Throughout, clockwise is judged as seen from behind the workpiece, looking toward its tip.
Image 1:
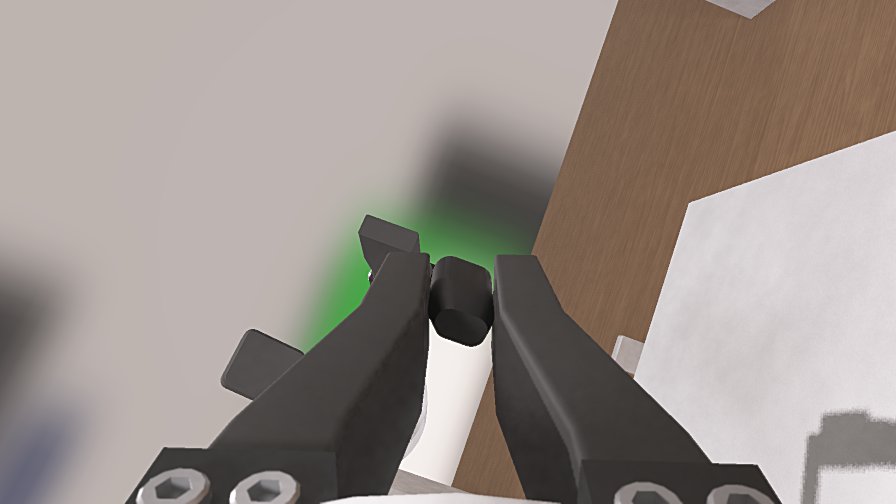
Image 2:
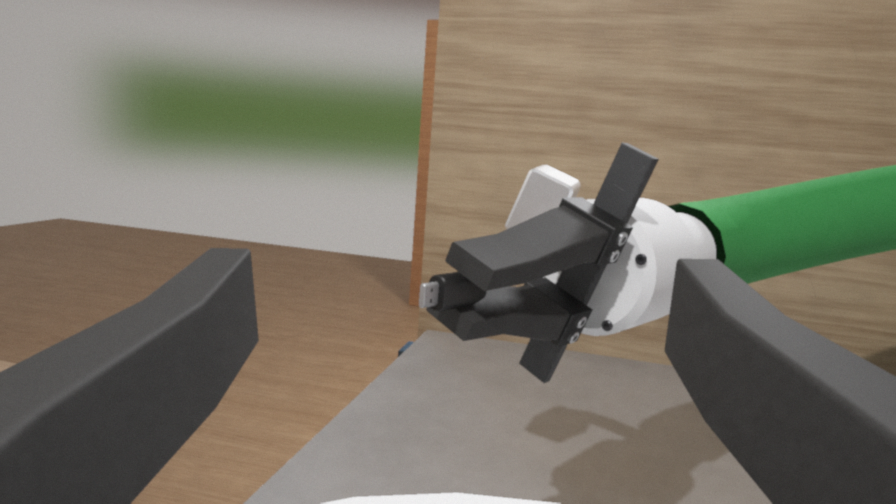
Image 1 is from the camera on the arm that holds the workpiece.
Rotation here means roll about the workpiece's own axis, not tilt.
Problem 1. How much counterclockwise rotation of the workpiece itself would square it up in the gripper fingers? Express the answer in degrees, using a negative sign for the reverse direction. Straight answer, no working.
+20
